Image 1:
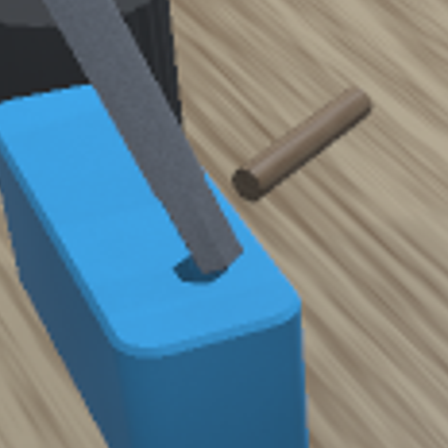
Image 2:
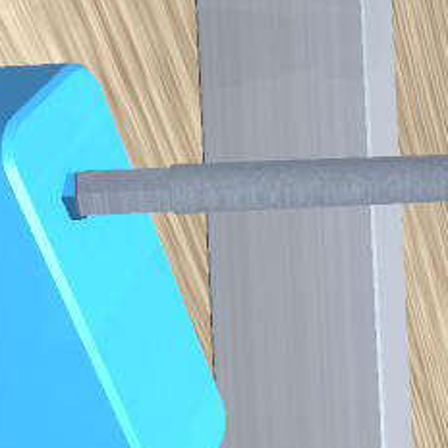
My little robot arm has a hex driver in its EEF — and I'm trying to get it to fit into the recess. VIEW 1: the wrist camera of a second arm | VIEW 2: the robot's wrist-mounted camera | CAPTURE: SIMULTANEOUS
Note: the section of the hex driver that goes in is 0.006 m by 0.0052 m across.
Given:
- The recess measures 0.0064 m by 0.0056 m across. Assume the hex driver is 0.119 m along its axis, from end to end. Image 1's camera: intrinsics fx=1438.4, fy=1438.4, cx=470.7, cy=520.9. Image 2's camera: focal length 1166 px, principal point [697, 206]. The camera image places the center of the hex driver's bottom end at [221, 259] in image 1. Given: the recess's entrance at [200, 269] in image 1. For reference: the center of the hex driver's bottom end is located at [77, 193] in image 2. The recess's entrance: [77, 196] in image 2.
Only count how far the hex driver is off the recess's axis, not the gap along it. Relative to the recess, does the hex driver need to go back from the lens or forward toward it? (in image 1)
Back from the lens, 0.9 mm.
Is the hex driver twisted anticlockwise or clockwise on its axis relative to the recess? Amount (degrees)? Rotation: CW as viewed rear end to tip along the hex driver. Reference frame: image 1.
clockwise, 1°
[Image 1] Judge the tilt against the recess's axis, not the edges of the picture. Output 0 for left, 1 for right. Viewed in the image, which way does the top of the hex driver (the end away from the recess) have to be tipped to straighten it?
1
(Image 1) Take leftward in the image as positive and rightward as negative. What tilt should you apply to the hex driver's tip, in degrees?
21°
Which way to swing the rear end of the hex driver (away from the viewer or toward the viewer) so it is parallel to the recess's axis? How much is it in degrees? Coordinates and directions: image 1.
toward, 6°
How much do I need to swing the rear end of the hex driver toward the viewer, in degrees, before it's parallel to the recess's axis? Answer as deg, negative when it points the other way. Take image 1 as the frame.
+6
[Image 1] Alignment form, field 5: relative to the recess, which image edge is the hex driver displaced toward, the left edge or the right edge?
Right edge
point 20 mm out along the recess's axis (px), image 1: [181, 106]
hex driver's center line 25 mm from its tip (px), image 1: [111, 59]
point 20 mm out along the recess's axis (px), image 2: [244, 188]
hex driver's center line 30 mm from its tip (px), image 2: [350, 182]
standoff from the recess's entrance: 1.6 mm
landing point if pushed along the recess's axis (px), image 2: [63, 193]
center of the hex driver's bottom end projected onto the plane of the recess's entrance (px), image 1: [222, 272]
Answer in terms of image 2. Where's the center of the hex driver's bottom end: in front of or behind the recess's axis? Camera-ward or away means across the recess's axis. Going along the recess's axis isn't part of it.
in front
